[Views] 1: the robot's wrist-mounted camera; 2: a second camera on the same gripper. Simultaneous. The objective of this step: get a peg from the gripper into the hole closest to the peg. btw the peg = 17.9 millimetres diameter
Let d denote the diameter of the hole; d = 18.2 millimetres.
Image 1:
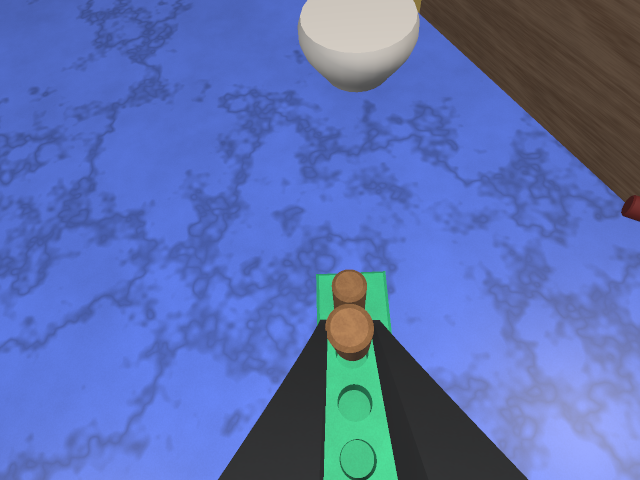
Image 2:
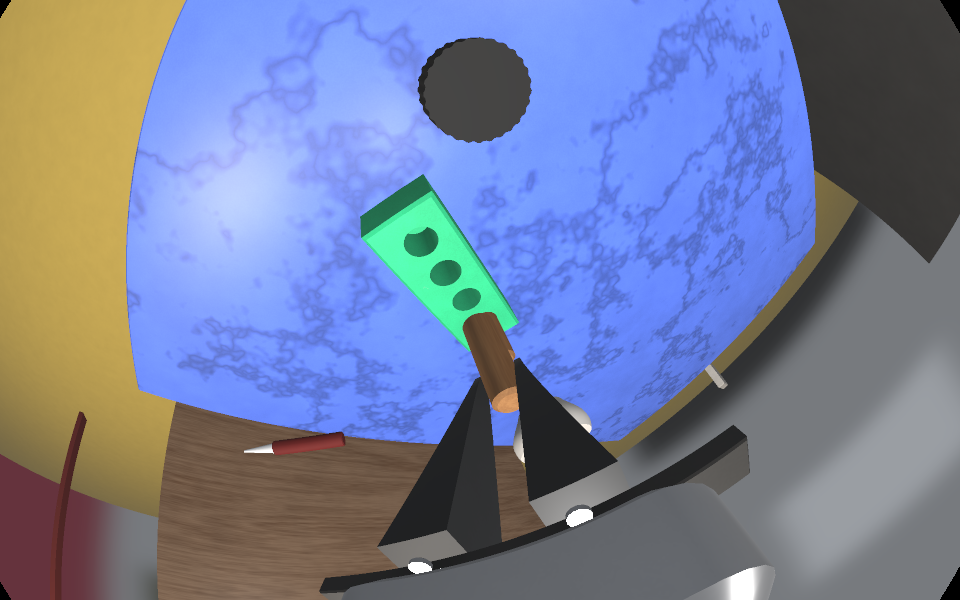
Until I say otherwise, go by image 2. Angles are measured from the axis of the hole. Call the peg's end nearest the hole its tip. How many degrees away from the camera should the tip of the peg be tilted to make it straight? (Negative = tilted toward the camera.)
-8°
